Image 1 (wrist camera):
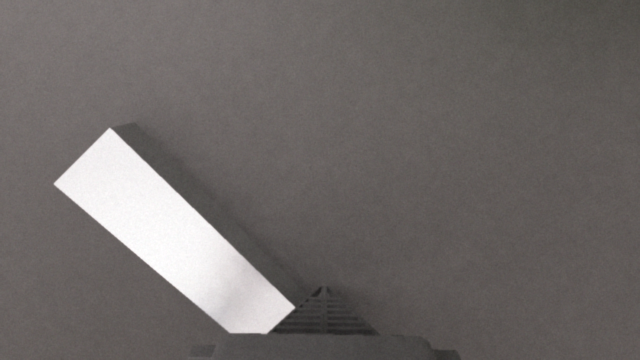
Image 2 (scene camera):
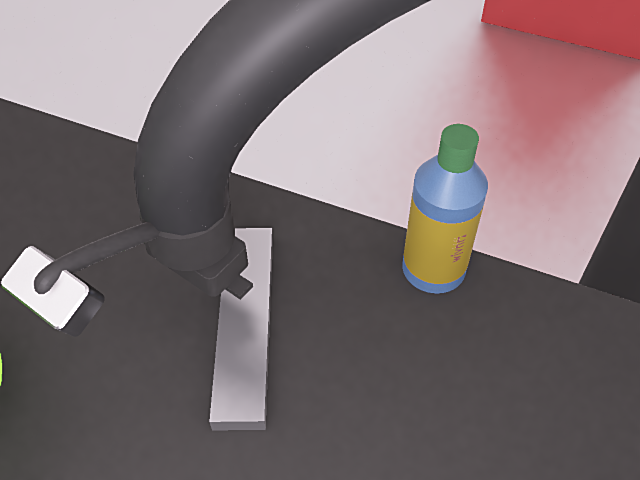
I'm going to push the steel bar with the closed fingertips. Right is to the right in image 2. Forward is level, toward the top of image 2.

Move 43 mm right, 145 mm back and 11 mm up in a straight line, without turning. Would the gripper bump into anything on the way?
Yes
